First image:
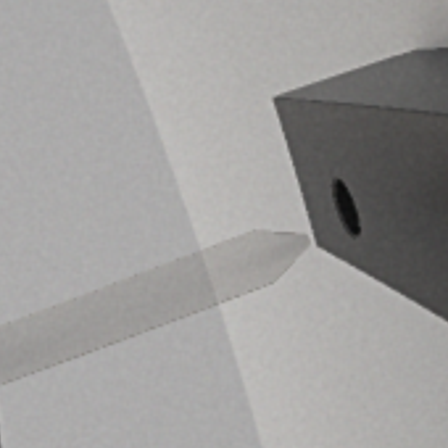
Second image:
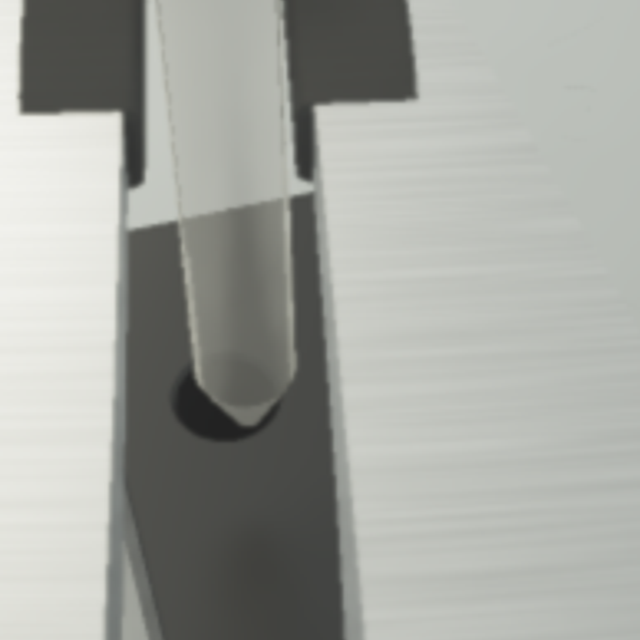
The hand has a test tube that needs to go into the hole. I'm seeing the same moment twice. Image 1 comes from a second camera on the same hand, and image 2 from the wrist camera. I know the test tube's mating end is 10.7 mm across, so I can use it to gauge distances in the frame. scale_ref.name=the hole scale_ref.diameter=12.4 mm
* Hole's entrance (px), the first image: [345, 208]
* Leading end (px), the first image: [308, 239]
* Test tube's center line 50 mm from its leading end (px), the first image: [65, 331]
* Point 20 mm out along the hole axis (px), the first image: [258, 239]
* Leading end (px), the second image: [248, 416]
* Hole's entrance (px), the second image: [226, 396]
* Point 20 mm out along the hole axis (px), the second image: [220, 296]
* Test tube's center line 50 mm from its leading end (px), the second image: [225, 105]
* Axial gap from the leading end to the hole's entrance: 13.3 mm
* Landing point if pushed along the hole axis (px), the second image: [250, 478]
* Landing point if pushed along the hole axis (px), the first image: [368, 217]
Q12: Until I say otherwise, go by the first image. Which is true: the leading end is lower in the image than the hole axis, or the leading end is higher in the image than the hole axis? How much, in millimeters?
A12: Lower, 3.3 mm
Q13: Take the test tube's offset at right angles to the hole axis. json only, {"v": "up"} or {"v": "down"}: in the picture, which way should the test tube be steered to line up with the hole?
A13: {"v": "up"}
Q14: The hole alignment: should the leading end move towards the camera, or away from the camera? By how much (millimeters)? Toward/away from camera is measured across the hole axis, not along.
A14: Away, 12.0 mm
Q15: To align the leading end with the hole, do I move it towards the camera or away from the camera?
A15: Away
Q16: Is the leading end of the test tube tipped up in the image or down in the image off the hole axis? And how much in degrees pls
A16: Up, 1°
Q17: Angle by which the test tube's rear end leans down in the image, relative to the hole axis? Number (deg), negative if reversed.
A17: 1
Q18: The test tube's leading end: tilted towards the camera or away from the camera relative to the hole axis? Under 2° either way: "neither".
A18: neither
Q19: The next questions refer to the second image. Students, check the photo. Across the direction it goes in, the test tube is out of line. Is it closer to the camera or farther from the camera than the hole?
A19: Closer
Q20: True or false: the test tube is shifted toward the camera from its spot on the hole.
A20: True
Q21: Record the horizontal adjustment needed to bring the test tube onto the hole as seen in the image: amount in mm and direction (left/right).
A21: 2.5 mm left
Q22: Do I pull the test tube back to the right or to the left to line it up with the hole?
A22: left
